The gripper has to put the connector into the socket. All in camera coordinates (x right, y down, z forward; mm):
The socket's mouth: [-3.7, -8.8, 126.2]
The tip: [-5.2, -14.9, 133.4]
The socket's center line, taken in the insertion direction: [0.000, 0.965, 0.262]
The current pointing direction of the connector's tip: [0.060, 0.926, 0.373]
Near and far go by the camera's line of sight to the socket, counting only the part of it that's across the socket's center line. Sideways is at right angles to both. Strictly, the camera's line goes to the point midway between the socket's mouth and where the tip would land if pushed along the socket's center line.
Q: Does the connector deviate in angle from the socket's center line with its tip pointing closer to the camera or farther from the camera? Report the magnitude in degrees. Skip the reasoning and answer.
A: farther, 7 degrees
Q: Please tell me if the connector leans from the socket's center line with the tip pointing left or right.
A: right
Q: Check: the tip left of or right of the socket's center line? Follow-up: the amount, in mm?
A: left, 1 mm
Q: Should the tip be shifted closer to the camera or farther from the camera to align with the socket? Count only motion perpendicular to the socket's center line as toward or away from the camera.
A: closer
